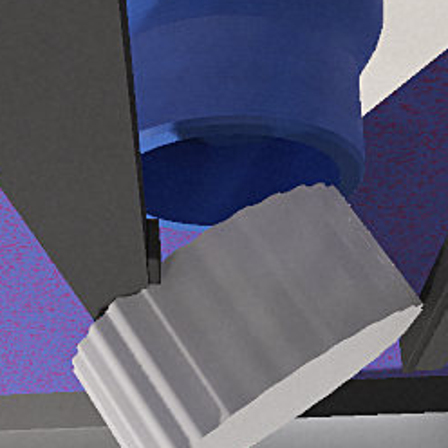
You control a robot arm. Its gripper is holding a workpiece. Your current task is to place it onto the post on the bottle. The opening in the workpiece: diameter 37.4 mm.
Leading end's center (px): (208, 286)
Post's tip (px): (227, 185)
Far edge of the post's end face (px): (227, 232)
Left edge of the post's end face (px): (97, 189)
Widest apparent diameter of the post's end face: 264 px
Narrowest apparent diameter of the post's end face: 107 px
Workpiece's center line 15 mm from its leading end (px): (273, 380)
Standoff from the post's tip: 13 mm
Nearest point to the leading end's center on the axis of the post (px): (230, 281)
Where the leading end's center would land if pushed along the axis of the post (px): (206, 191)
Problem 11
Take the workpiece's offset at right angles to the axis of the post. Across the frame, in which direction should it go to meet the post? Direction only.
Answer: right
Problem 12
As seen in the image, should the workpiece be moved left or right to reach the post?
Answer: Right
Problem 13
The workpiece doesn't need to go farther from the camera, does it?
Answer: No, it doesn't.
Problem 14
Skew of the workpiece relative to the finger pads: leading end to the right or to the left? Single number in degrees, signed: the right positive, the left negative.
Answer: -32
